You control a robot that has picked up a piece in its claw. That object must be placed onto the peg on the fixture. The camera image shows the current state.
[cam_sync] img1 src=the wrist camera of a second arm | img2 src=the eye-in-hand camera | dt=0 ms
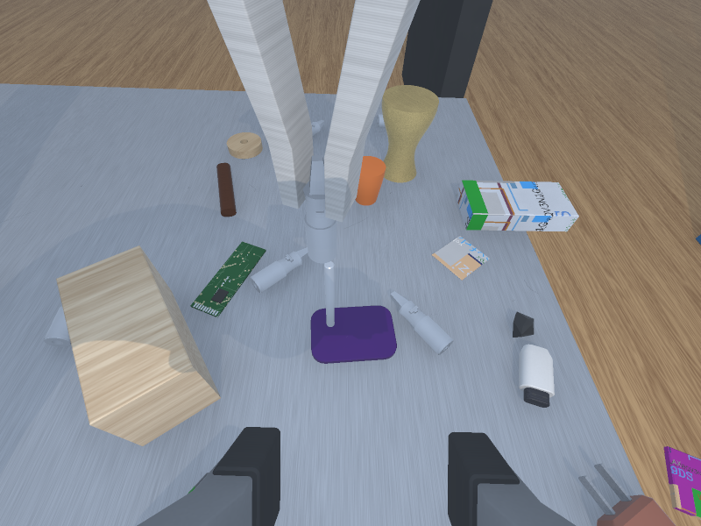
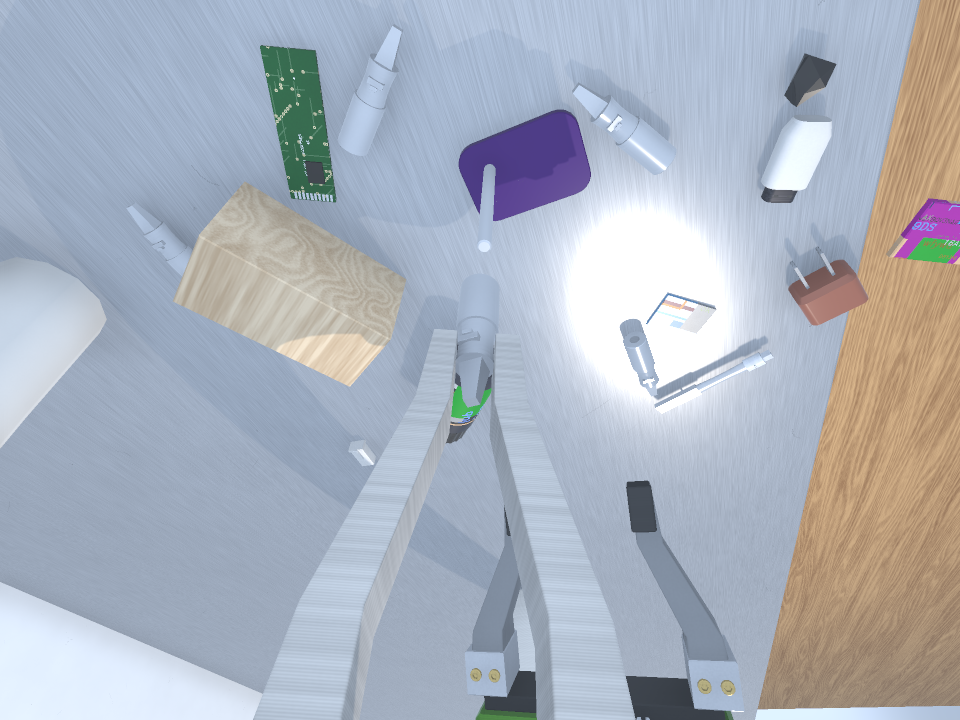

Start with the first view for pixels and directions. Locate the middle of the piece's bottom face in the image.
(322, 252)
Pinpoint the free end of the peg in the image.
(329, 264)
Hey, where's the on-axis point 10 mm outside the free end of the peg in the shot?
(328, 252)
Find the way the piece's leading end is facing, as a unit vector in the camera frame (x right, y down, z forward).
[-0.03, 0.61, 0.79]
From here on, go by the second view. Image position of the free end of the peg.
(484, 247)
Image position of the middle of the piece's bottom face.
(480, 289)
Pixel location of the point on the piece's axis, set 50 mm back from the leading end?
(472, 392)
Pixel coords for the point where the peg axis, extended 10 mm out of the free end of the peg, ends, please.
(483, 261)
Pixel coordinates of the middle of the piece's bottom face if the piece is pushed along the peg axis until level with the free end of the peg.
(482, 262)
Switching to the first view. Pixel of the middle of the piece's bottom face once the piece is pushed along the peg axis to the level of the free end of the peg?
(323, 273)
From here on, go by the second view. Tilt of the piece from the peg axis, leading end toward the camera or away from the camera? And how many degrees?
toward, 0.4°
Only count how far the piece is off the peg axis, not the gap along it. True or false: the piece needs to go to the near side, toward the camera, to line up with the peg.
True
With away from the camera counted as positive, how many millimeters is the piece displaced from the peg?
6.8 mm
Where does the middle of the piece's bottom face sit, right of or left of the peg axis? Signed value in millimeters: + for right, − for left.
-0.3
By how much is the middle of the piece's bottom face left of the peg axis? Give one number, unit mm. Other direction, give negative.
0.3
